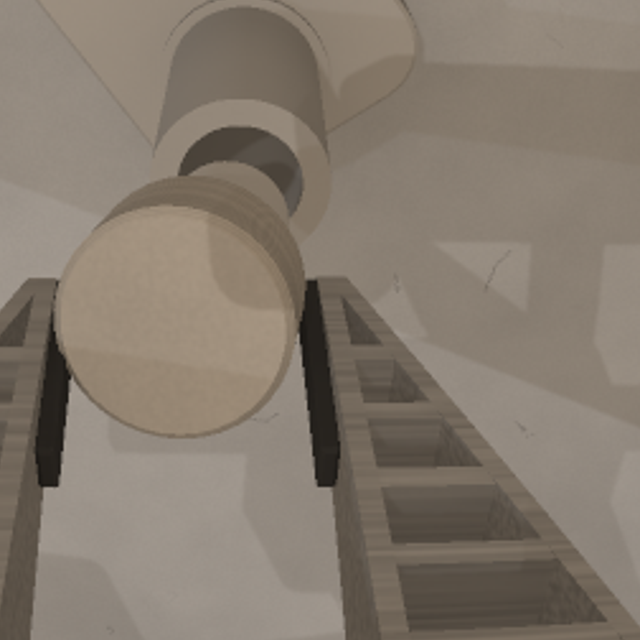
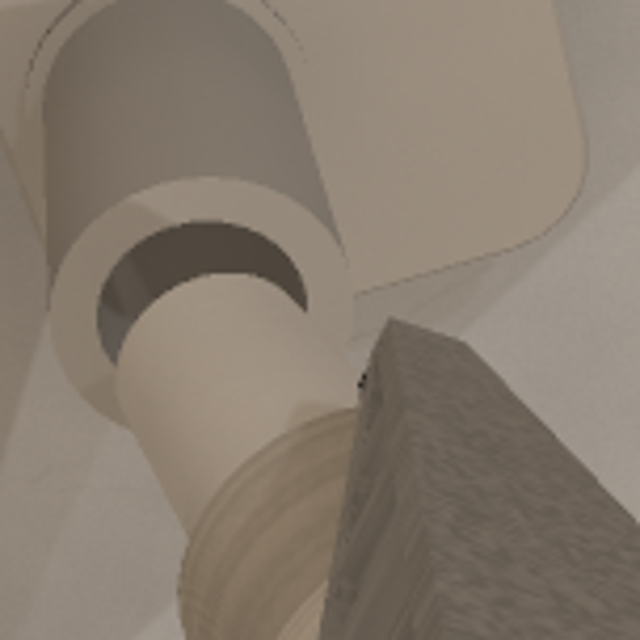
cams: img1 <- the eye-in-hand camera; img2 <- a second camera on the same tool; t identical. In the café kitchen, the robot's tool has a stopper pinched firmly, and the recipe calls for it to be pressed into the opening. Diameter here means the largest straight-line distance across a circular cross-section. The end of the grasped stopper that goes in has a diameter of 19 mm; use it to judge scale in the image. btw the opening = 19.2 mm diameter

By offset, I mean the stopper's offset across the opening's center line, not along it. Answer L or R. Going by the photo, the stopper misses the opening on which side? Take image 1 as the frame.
L

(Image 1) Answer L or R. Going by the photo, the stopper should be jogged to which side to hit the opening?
R
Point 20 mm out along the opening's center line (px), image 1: [237, 246]
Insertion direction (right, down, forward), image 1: [0.07, -0.52, 0.85]
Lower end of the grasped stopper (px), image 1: [228, 221]

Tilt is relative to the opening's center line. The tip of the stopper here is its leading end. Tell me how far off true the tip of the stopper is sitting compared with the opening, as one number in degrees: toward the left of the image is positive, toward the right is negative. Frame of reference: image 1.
-6°

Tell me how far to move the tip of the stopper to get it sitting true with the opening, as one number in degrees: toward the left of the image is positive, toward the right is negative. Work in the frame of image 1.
6°
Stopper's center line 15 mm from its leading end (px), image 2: [274, 453]
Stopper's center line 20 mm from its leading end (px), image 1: [208, 259]
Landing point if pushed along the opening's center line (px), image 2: [202, 299]
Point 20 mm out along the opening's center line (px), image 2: [222, 436]
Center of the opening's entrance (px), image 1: [240, 184]
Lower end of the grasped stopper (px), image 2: [213, 365]
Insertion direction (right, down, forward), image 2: [-0.12, -0.60, 0.79]
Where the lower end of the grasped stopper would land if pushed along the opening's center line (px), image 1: [230, 187]
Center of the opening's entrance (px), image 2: [202, 315]
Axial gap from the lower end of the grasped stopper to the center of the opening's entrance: 11 mm

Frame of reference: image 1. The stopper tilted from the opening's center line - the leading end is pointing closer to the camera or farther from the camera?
Farther

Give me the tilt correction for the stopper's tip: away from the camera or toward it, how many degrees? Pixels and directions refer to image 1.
Toward the camera, 12°

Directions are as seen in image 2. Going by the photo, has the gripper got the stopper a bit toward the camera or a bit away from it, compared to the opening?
A bit toward the camera, 2 mm.

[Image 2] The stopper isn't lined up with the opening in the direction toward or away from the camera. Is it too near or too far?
Too near
